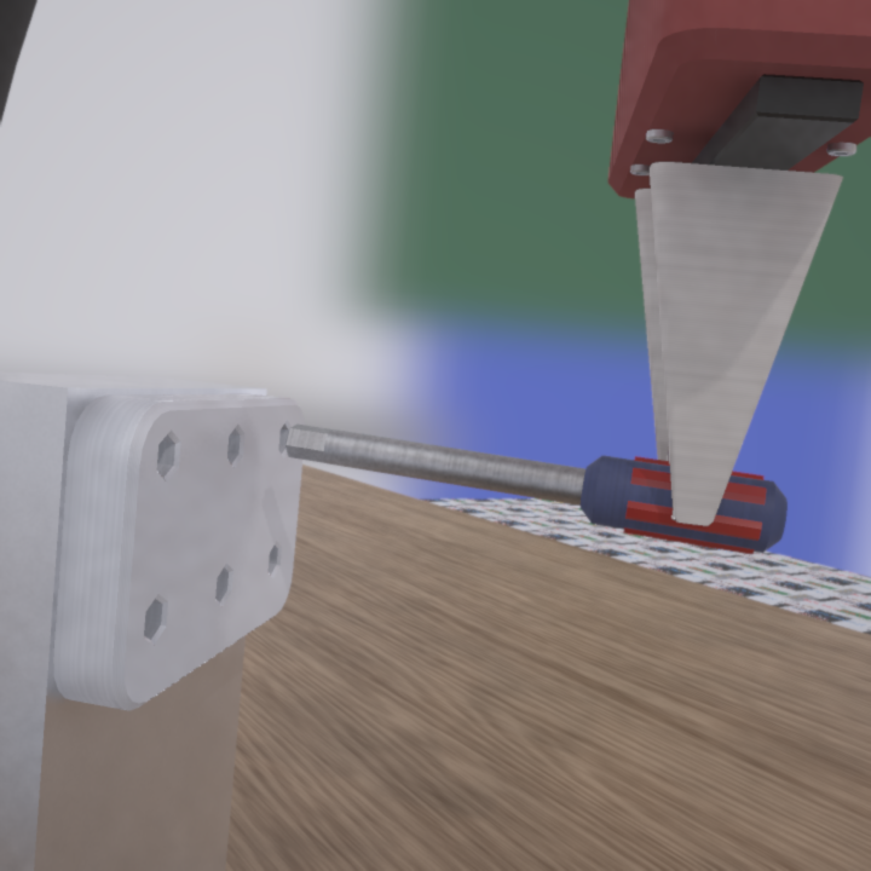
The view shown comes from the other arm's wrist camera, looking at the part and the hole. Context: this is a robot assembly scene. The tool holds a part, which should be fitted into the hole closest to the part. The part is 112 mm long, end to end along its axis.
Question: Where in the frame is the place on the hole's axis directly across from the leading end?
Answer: (281, 451)
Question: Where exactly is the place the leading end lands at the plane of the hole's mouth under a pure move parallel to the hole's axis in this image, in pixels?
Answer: (246, 435)
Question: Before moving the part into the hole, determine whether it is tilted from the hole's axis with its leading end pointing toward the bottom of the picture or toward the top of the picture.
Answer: Up
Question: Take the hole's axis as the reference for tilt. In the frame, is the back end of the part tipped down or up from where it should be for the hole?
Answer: down
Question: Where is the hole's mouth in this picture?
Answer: (236, 446)
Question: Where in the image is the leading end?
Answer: (291, 440)
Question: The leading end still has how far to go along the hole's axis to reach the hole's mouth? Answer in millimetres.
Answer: 11.3 mm
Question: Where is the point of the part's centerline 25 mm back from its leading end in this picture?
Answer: (390, 456)
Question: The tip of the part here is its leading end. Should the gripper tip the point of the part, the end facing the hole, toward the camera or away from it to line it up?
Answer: Toward the camera
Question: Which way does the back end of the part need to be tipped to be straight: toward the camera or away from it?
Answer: The back end needs to be tipped away from the camera.
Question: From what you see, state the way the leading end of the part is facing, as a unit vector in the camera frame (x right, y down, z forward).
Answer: [-0.96, -0.15, 0.22]
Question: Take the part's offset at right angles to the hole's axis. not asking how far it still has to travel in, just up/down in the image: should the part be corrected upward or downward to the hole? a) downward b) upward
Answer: a
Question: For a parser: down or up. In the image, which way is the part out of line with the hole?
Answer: up
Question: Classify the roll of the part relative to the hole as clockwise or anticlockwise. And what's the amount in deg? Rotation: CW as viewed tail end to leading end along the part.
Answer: 18° clockwise
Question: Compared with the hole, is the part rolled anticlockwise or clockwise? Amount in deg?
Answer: 18° clockwise
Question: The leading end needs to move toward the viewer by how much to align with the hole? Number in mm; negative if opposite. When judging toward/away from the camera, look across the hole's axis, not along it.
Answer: 5.4
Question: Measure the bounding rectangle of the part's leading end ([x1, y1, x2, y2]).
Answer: [285, 426, 296, 454]
